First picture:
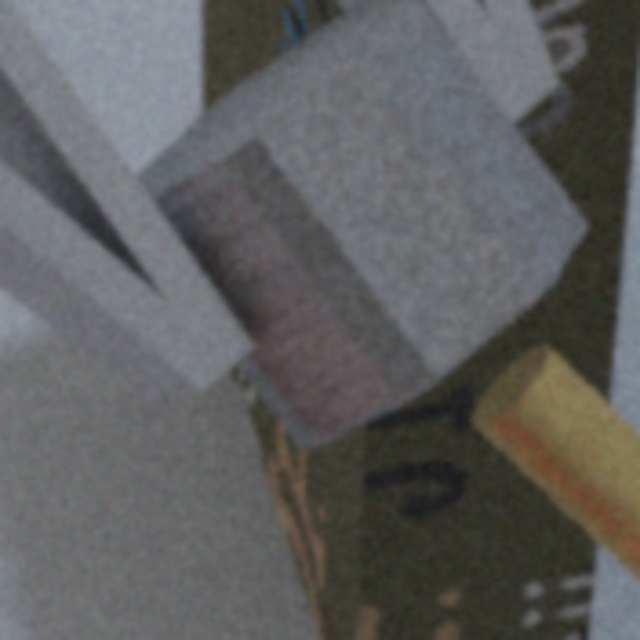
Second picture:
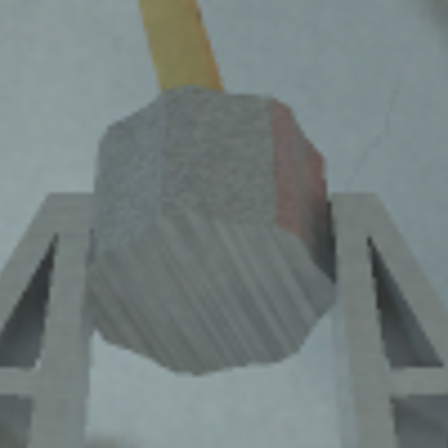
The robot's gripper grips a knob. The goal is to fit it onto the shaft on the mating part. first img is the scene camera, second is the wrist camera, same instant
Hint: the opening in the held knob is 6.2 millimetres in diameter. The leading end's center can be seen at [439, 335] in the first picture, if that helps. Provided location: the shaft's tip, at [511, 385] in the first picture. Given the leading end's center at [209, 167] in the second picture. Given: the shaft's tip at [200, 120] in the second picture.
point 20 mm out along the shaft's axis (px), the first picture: [250, 137]
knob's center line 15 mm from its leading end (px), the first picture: [276, 116]
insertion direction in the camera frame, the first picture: [0.71, 0.68, 0.15]
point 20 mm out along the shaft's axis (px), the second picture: [244, 274]
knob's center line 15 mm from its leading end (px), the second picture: [209, 288]
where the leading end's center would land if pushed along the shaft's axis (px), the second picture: [200, 136]
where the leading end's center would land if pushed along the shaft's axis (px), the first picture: [495, 388]
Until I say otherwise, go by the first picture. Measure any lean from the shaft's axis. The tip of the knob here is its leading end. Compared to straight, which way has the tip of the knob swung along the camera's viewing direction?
Toward the camera
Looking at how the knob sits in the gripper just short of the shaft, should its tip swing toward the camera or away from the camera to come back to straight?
Its tip should swing 4.2° away from the camera.
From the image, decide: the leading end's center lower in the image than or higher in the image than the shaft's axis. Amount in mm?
lower, 0.7 mm
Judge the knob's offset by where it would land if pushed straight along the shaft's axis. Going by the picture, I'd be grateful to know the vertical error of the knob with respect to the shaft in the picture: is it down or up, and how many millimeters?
Down, 0.7 mm
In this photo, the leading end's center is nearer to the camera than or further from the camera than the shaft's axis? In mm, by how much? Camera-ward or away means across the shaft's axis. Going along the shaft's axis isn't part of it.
further, 1.8 mm
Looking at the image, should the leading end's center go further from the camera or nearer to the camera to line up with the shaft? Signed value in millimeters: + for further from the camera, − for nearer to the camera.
-1.8
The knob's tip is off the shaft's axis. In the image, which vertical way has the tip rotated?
Down
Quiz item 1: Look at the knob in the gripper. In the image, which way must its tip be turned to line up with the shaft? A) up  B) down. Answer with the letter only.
A
